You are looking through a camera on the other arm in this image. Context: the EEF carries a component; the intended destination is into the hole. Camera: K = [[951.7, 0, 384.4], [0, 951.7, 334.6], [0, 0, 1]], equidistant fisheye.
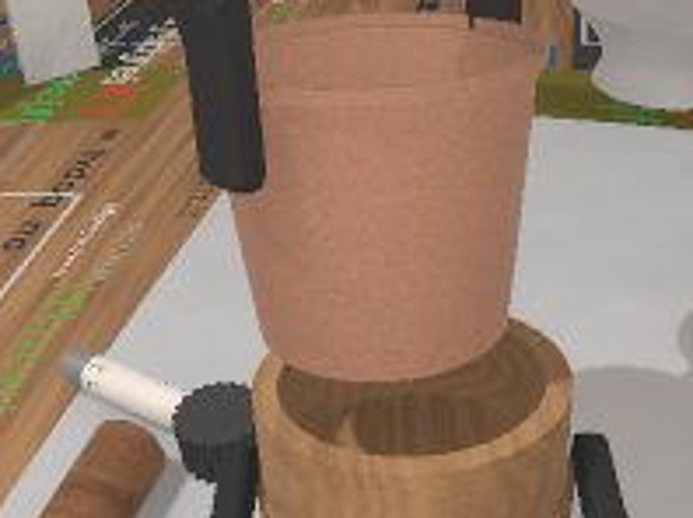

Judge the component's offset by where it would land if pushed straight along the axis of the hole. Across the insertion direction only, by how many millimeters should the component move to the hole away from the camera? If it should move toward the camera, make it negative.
-4 mm

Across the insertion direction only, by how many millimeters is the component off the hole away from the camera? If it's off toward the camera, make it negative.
+4 mm

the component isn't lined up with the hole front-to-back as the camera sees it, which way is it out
back, away from the camera

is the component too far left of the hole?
yes
